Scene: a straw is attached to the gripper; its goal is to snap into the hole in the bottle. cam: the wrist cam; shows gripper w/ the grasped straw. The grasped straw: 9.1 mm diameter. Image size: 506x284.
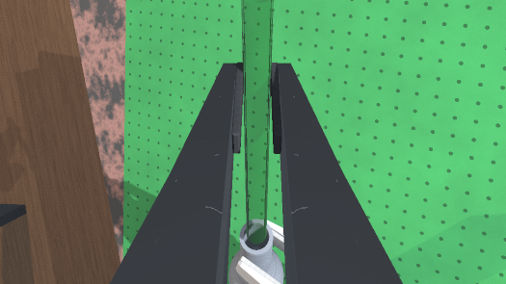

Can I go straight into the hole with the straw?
Not yet. Tilt the straw's back end 8° toward the viewer, pivoting on its tip. Shift the straw 0.13 cm away from the viewer. Then push it straight in.
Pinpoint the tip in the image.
(256, 233)
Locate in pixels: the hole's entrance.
(256, 236)
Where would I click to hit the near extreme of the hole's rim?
(256, 250)
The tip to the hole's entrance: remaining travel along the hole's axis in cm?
0.60 cm
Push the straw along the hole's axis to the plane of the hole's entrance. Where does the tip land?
(256, 239)
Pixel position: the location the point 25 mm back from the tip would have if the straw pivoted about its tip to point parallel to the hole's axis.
(256, 209)
